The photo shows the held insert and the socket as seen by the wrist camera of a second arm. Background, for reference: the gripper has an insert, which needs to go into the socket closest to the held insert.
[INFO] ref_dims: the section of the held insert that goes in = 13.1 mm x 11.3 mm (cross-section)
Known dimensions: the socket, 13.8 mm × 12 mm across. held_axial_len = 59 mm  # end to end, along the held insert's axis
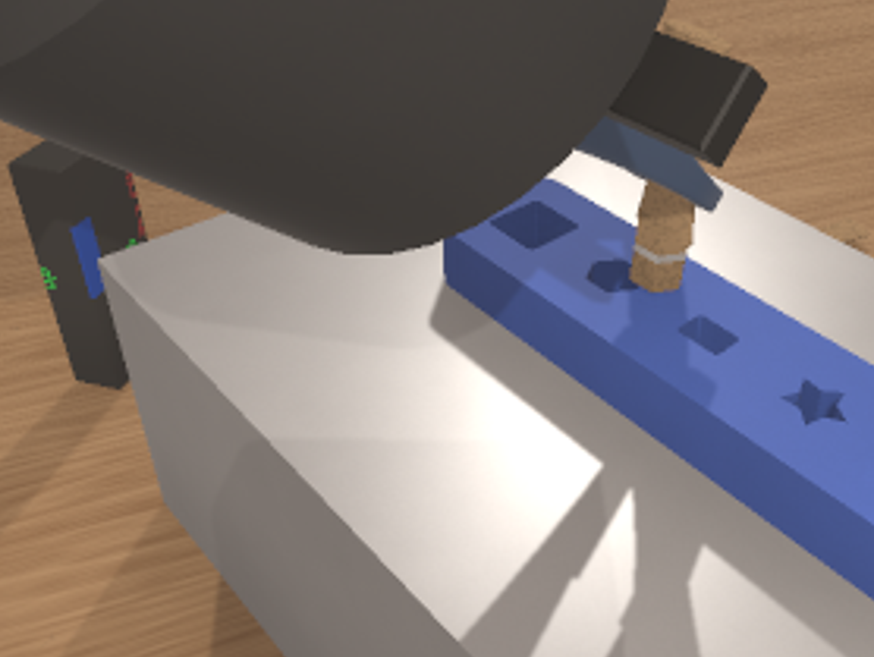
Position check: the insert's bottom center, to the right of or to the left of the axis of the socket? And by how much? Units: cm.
0.9 cm right
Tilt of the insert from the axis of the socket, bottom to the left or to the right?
left
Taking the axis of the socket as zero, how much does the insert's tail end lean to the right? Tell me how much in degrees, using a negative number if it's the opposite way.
+2.5
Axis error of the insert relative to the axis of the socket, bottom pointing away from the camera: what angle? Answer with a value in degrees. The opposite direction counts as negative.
+0.8
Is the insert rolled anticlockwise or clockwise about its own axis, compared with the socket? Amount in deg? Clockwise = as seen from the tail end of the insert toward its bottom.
3.5 deg anticlockwise
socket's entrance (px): [615, 275]
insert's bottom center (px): [656, 276]
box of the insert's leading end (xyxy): [631, 261, 681, 292]
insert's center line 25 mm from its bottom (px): [672, 182]
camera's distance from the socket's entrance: 21.9 cm
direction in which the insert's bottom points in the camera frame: [-0.12, 0.82, 0.56]
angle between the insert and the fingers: 48.9 deg
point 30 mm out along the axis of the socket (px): [625, 159]
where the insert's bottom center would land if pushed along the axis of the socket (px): [655, 280]
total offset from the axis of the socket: 0.9 cm
